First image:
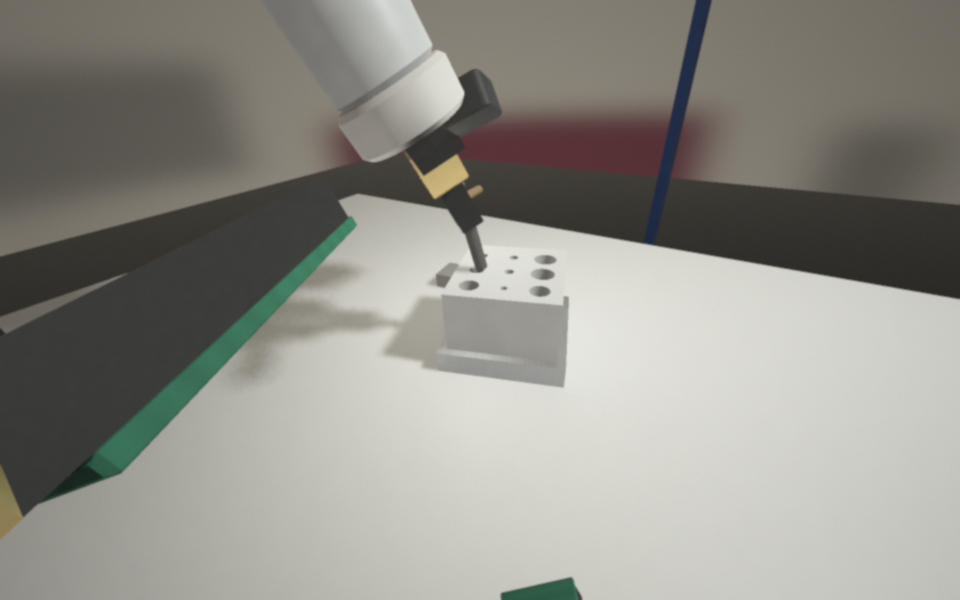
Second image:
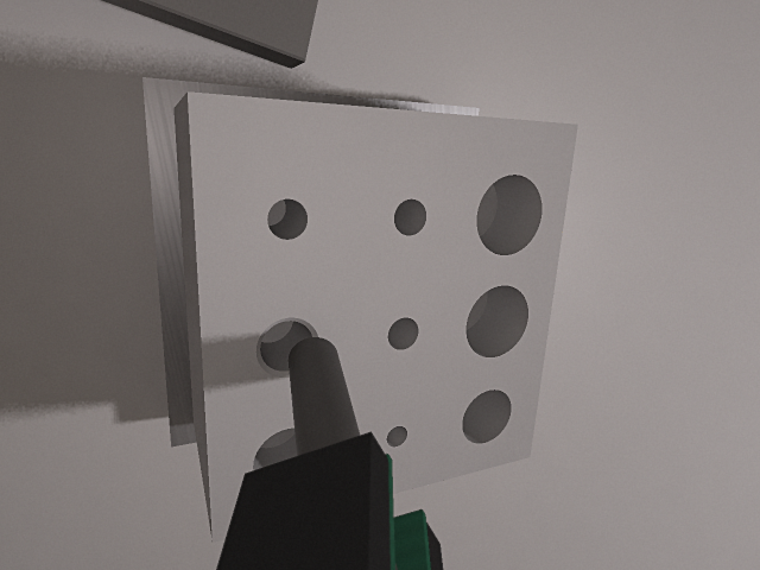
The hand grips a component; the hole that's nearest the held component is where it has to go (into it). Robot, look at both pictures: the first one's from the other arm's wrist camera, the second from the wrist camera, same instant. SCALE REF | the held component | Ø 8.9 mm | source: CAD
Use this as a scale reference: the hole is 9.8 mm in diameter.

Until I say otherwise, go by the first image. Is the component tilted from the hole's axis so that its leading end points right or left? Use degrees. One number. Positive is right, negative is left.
13

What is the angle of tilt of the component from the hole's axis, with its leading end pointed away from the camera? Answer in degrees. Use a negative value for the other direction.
4

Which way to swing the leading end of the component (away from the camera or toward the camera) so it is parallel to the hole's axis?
Toward

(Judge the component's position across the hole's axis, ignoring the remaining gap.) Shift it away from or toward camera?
Away
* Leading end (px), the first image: [481, 267]
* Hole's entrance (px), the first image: [476, 269]
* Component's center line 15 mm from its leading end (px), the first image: [476, 248]
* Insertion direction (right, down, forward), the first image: [0.04, 0.85, 0.53]
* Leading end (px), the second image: [313, 359]
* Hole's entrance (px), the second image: [288, 348]
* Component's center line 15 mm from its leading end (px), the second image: [322, 409]
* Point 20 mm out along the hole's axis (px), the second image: [322, 399]
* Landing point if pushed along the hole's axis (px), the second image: [308, 353]
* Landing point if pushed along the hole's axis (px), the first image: [481, 270]

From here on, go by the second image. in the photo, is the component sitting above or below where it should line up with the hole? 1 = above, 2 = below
2

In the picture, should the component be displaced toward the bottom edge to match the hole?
No
